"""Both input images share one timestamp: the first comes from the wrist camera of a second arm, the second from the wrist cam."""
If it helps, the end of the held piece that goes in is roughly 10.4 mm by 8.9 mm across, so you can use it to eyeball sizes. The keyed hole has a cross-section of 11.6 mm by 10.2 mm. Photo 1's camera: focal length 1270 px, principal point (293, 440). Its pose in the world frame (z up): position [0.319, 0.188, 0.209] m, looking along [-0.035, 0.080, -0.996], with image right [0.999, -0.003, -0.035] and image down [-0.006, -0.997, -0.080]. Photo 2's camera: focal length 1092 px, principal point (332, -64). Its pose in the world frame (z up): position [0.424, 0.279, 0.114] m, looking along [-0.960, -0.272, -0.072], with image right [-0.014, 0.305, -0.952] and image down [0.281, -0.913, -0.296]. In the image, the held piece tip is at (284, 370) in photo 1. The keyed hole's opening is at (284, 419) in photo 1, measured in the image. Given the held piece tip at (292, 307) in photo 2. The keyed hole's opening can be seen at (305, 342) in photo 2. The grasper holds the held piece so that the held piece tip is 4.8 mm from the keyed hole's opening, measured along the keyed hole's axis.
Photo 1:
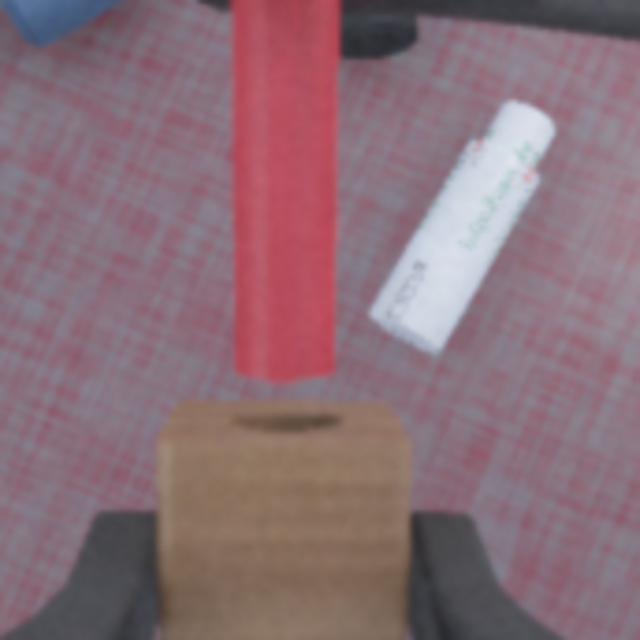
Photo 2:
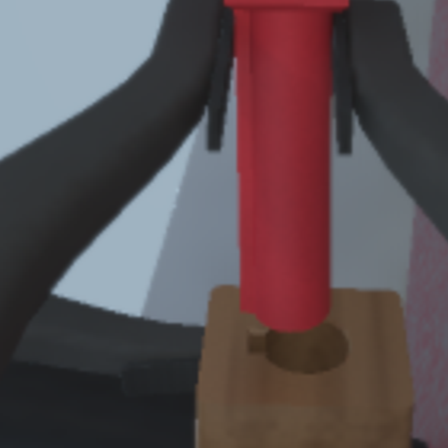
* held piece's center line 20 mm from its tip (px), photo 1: (284, 142)
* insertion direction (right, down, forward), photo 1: [-0.01, 0.98, 0.18]
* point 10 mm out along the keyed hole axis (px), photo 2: (309, 269)
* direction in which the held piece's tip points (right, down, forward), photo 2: [-0.01, 0.95, 0.30]
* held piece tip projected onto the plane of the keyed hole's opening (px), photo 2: (290, 341)
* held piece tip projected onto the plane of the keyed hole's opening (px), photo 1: (284, 423)
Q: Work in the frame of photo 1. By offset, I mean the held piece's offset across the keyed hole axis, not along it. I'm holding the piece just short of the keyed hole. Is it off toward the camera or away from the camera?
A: It's off toward the camera.
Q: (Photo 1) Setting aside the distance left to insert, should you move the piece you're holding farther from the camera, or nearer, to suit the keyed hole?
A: Farther
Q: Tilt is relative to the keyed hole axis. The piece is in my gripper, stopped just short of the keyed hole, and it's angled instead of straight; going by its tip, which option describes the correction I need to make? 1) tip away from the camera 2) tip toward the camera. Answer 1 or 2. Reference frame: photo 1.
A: 2
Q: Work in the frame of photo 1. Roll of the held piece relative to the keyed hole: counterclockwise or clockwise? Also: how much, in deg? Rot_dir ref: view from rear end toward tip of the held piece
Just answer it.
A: 3 deg clockwise
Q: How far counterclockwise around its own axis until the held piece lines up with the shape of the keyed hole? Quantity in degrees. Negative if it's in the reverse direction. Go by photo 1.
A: 3
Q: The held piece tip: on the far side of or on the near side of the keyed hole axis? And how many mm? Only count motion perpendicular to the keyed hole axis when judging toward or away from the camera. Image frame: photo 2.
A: 0.1 mm to the near side
